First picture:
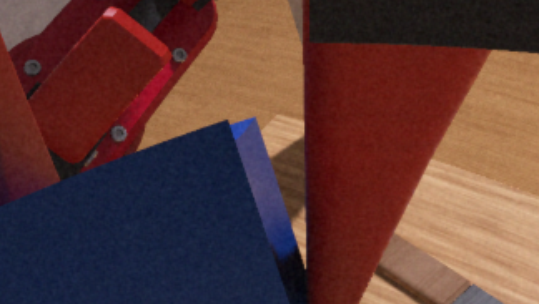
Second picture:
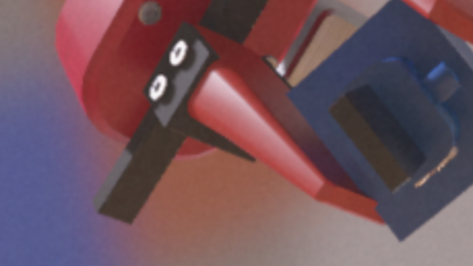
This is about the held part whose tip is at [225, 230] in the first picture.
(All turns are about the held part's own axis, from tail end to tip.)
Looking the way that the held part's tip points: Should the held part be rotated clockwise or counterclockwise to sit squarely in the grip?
Clockwise
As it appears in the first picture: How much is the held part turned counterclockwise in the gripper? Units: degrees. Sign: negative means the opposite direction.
17
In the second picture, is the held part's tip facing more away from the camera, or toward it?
Toward
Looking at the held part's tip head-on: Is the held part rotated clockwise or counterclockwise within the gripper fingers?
Clockwise
